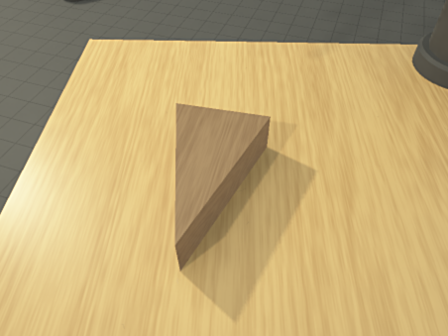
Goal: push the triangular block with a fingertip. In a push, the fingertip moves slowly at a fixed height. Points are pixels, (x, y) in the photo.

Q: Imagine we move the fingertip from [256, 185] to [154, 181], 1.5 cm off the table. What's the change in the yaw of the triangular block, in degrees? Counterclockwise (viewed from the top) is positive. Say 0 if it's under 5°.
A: -49
